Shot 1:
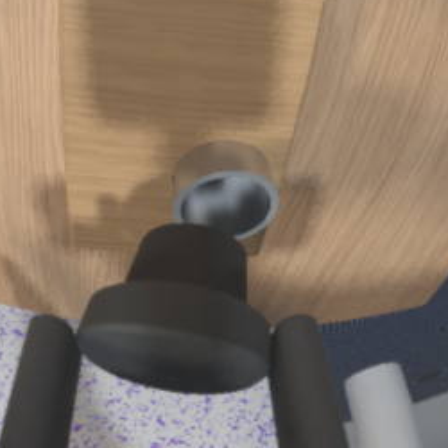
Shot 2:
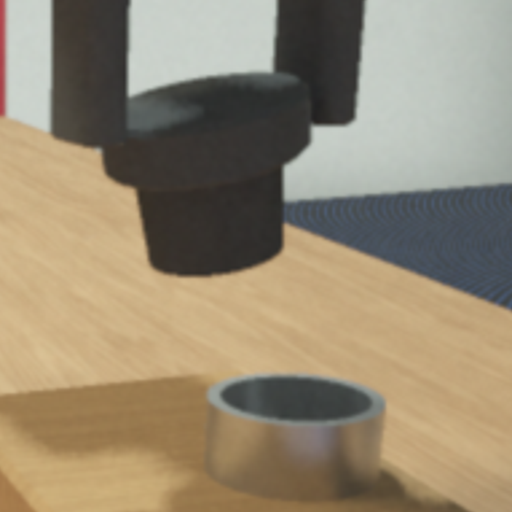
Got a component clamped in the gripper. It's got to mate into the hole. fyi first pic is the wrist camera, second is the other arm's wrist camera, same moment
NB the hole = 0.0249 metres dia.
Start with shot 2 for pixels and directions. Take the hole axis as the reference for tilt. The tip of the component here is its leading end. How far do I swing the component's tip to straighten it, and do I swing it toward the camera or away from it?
8.2°, toward the camera

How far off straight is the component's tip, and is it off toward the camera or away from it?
8.2°, away from the camera

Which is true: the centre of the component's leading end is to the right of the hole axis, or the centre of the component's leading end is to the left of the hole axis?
left

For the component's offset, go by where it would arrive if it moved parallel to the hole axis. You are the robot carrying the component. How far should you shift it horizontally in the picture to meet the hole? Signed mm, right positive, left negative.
+14.6 mm

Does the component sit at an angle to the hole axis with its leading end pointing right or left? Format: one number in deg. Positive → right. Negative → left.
7.7

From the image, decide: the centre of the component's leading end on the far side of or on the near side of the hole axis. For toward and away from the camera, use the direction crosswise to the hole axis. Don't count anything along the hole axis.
far side

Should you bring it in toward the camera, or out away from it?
In toward the camera
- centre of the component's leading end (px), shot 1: (193, 255)
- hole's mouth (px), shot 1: (226, 209)
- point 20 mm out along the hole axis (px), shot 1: (234, 266)
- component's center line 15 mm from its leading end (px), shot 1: (180, 314)
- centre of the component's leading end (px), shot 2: (215, 252)
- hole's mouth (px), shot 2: (294, 397)
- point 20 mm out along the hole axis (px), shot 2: (303, 285)
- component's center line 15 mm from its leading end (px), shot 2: (206, 169)
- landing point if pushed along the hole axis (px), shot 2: (208, 386)
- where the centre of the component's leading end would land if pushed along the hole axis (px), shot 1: (189, 181)
